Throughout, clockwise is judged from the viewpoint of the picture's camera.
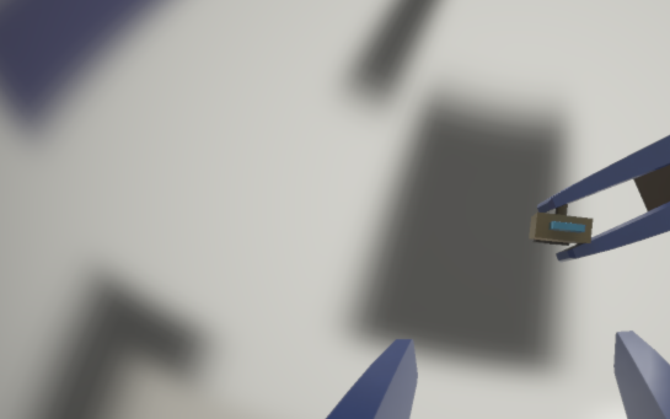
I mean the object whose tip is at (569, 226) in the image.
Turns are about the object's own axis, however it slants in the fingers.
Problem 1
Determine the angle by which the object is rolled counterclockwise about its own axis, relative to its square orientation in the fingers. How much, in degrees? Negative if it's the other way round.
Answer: -28
